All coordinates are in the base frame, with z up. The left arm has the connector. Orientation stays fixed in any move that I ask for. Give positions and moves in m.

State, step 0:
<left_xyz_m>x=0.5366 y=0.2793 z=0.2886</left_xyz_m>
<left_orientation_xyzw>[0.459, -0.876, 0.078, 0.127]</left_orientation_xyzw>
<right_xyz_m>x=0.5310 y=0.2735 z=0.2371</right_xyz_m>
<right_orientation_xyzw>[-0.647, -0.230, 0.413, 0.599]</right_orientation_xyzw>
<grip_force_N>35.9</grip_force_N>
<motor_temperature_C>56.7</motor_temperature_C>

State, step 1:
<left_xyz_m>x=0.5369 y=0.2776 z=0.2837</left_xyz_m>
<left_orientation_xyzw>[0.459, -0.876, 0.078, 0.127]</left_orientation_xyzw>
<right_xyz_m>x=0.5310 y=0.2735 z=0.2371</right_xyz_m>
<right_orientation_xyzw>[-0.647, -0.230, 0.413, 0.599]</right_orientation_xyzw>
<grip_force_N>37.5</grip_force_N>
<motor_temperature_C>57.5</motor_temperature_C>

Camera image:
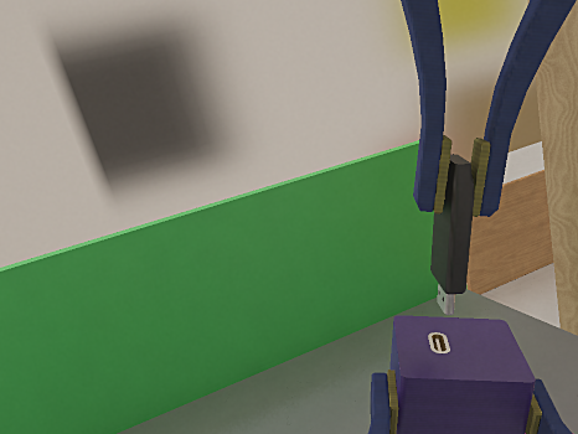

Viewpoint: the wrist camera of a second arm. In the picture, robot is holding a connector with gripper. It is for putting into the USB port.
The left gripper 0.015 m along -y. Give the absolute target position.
x=0.5369 y=0.2626 z=0.2837
